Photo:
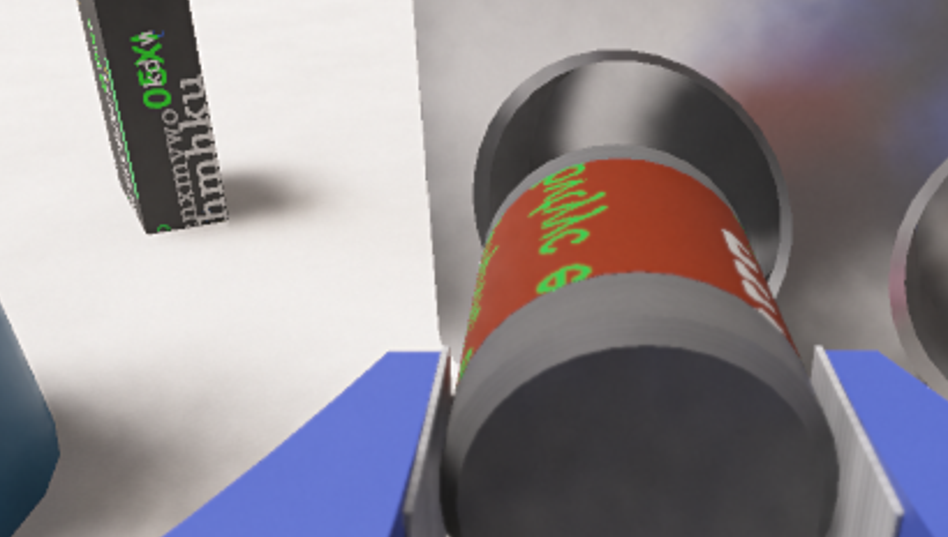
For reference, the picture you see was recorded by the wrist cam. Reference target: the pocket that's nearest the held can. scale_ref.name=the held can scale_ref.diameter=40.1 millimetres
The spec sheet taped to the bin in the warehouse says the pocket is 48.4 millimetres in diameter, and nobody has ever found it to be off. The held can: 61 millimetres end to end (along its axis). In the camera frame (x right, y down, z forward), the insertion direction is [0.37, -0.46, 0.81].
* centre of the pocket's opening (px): [623, 222]
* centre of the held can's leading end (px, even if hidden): [613, 270]
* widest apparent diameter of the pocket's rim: 311 px
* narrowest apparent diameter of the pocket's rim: 277 px
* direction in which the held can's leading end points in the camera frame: [0.00, -0.47, 0.88]
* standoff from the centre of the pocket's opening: 8.0 mm
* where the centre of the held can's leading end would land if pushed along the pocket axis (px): [630, 251]
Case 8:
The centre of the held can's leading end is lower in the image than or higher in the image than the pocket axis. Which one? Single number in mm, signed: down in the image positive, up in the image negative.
+4.7
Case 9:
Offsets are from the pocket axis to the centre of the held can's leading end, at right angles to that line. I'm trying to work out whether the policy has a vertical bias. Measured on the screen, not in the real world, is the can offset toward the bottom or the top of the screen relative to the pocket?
Bottom
